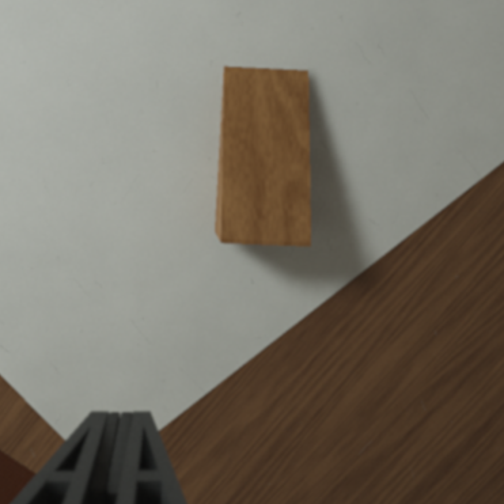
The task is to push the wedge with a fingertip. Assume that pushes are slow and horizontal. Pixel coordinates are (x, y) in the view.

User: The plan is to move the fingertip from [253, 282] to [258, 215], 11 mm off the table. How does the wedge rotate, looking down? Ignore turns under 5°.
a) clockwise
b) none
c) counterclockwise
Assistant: b

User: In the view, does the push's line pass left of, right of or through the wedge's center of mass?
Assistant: Through it

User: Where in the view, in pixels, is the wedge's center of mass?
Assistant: [261, 177]

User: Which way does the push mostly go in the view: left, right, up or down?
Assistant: up
